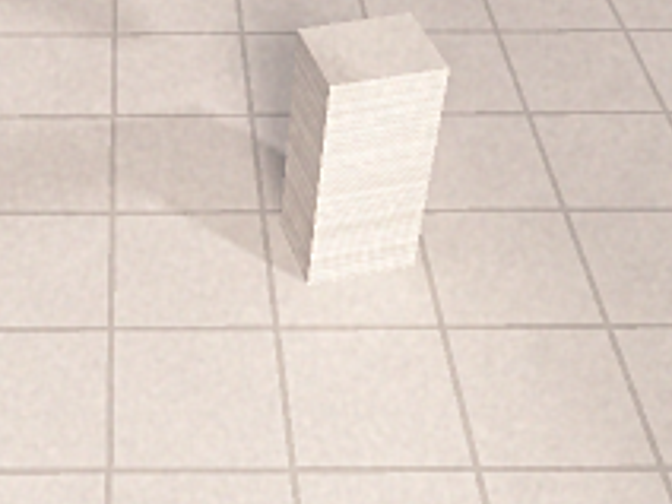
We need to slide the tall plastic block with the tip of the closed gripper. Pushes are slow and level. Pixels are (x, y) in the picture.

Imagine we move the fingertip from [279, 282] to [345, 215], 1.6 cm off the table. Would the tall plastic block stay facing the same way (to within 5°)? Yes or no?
Yes
